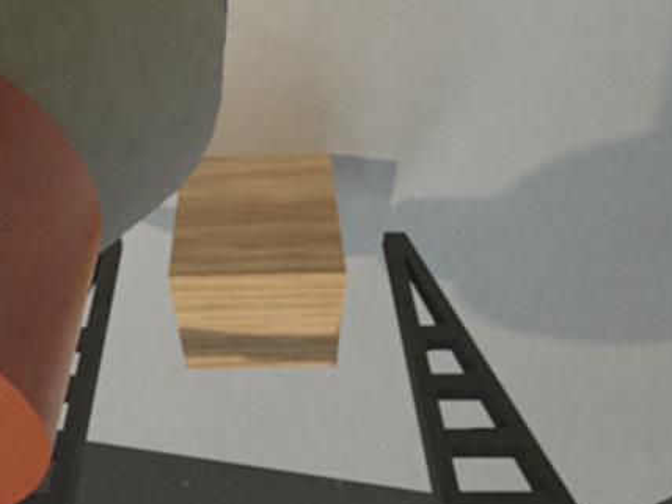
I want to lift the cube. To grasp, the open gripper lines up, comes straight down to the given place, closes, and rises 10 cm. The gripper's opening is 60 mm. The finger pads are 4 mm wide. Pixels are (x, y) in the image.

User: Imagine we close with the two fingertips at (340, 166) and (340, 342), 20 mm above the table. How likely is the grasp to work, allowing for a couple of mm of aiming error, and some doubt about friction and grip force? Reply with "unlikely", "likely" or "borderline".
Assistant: borderline
